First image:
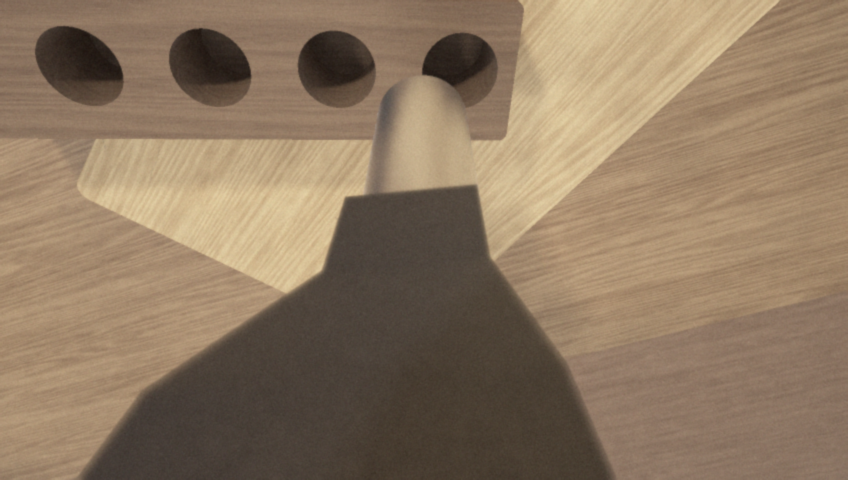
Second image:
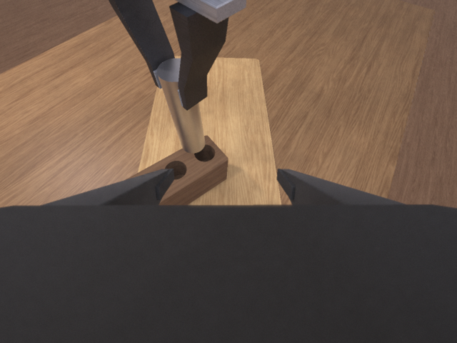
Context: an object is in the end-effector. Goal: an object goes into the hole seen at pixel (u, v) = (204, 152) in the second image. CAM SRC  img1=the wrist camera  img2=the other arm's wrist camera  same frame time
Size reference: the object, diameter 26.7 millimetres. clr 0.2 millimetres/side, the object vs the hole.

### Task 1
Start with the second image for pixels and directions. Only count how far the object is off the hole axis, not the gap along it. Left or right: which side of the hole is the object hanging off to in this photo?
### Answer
left
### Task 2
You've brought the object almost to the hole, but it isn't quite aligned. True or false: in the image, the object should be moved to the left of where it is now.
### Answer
False
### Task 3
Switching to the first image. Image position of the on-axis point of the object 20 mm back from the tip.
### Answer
(421, 150)
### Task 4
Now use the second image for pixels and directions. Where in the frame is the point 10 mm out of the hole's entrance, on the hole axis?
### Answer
(204, 148)
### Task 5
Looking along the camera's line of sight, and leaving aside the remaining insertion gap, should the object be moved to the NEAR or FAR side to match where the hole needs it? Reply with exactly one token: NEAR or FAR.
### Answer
FAR
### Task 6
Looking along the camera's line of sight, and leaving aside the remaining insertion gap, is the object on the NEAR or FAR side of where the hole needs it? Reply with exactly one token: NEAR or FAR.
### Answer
NEAR
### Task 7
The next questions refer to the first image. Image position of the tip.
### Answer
(422, 119)
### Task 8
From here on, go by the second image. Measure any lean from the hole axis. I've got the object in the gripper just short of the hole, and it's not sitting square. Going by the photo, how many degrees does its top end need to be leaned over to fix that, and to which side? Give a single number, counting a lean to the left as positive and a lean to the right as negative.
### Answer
-3°
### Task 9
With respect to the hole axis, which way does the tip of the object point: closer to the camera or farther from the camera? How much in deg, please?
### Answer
2 degrees farther
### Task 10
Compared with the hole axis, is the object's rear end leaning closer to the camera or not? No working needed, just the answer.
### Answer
yes
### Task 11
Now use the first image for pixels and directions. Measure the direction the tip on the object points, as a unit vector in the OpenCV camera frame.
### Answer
[0.00, -0.61, 0.79]
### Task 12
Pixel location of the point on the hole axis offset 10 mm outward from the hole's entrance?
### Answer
(463, 82)
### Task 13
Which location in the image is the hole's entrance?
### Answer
(459, 72)
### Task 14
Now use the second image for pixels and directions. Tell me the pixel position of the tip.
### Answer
(193, 143)
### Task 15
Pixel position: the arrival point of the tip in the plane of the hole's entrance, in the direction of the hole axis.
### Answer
(196, 160)
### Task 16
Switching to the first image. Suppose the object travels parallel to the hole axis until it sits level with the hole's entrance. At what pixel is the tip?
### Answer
(417, 79)
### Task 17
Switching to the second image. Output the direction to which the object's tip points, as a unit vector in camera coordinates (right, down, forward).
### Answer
[-0.01, 0.47, 0.88]
